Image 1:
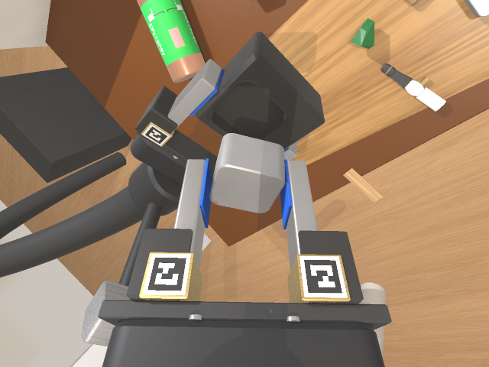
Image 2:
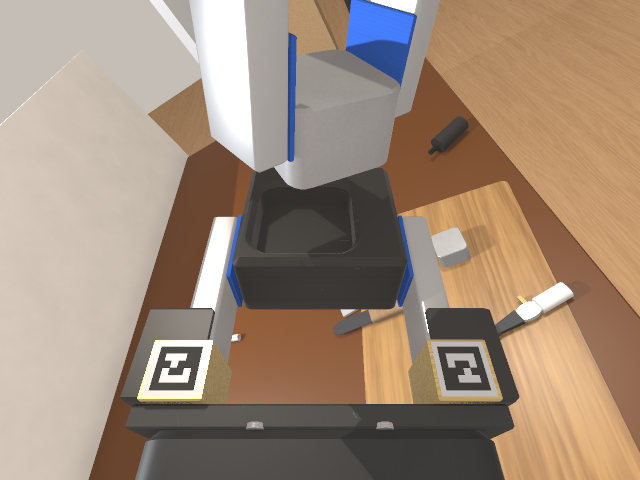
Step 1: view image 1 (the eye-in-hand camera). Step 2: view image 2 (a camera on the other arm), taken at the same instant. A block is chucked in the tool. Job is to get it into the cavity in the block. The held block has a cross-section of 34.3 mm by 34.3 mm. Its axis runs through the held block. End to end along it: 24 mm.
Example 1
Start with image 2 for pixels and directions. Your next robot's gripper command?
Twist the block 28 deg clockwise, as seen from its tail end. Shift the block 0.006 m left and 0.003 m away from the camera. Then push it straight in.
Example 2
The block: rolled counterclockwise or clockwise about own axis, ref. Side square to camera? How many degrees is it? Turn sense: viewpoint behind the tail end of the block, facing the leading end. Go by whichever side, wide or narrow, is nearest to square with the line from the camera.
counterclockwise, 28 deg
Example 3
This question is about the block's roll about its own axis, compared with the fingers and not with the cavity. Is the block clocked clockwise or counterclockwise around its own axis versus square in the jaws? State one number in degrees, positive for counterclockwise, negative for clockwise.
-14
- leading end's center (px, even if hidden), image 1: (248, 159)
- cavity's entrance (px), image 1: (247, 119)
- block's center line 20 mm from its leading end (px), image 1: (245, 186)
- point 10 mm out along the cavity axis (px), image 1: (246, 129)
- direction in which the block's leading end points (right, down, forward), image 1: [0.07, -0.78, 0.63]
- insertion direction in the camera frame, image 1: [0.09, -0.77, 0.63]
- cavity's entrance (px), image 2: (304, 213)
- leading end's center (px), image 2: (319, 150)
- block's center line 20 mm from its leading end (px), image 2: (320, 88)
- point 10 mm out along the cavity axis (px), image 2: (303, 193)
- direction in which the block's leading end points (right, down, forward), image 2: [-0.01, 0.69, 0.72]
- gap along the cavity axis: 0.029 m
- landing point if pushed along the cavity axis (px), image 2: (319, 217)
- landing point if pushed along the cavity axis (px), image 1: (251, 126)
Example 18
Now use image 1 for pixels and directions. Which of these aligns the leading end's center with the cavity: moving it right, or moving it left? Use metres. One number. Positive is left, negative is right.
0.003
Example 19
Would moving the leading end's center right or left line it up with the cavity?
left
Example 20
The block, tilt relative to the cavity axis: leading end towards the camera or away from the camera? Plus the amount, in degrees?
towards, 1 deg
